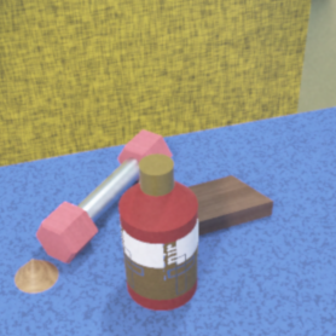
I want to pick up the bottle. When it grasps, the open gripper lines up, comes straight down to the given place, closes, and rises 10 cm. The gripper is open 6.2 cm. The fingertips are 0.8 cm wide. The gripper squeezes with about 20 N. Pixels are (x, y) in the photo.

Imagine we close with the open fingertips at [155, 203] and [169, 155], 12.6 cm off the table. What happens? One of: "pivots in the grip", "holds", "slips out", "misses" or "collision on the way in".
holds
